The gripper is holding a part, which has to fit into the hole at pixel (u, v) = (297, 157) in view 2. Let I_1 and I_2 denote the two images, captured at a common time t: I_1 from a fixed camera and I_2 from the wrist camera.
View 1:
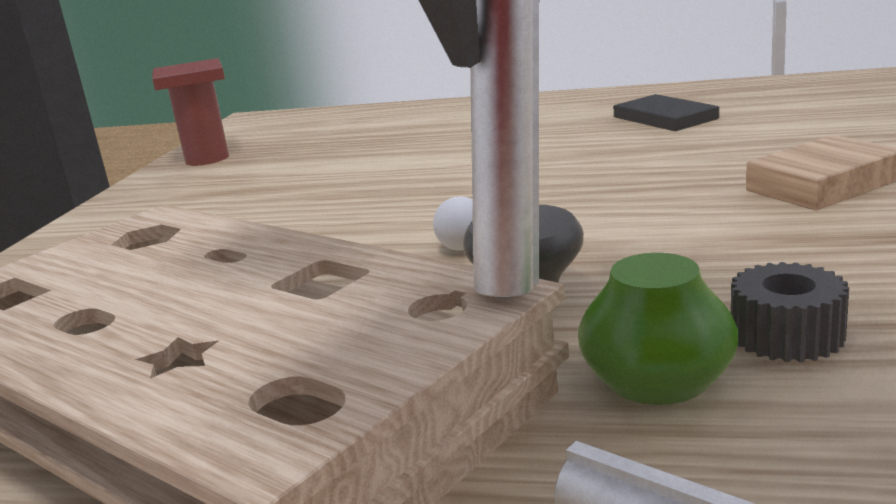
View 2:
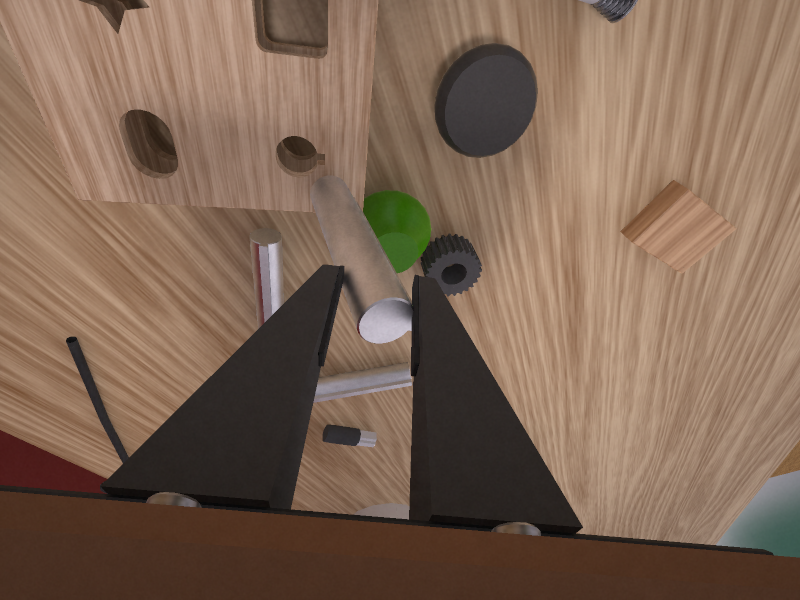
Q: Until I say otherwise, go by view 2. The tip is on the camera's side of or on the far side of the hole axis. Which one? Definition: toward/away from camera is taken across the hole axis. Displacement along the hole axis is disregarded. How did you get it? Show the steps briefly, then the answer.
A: View 2: tip at [329, 193], hole at [297, 157]
View 1: tip at [503, 289], hole at [437, 307]
Let g be the gap along the axis, d the offset away from view 2's camera, and s the offset to the right in view 2
s ≈ 12.7 mm
In view 2 it looks 9.6 mm out along the axis: 0.36 g + 0.93 d - 0.11 s = 9.6
In view 1 it looks 2.2 mm out along the axis: 0.9 g - 0.32 d + 0.29 s = 2.2
Solving: g = 2.2 mm, d = 11.0 mm
Final answer: far side
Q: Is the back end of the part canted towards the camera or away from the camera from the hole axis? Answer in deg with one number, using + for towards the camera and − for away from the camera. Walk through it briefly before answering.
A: Tip at [329, 193]
50 mm back along its center line: [362, 266]
If it were straight, that would be at [328, 272]
The difference has a component of 7.1 px towards the camera
At about 2.86 px/mm, that's 7.1 / 2.86 = 2.5 mm
Its back end leans asin(2.5 / 50) = 3° that way, so its tip points away from the camera
Final answer: 3
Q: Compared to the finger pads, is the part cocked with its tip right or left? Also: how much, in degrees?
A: left, 20°
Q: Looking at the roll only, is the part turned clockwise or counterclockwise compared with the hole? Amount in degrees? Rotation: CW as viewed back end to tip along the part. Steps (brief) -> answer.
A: Across its tip, its midline runs from [309, 187] to [349, 200]
Matched to the hole, that would run from [307, 194] to [350, 193]
So it's rolled about 19° clockwise
Final answer: clockwise, 19°
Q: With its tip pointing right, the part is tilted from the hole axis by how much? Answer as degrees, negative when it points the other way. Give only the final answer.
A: -11
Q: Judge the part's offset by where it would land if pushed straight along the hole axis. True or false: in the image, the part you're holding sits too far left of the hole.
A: False
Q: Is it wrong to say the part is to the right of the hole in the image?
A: No
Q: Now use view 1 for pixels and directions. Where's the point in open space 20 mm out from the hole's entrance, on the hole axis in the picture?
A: [427, 232]
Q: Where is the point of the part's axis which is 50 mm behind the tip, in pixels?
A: [501, 85]
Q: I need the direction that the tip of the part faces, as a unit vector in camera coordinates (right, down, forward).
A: [0.02, 0.98, 0.22]
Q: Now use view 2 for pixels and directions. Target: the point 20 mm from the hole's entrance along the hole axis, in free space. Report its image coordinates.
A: [292, 180]
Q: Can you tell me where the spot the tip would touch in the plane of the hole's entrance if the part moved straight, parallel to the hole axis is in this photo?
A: [329, 191]
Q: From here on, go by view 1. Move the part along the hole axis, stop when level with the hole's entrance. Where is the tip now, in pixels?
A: [503, 297]
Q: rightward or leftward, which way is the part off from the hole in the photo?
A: rightward
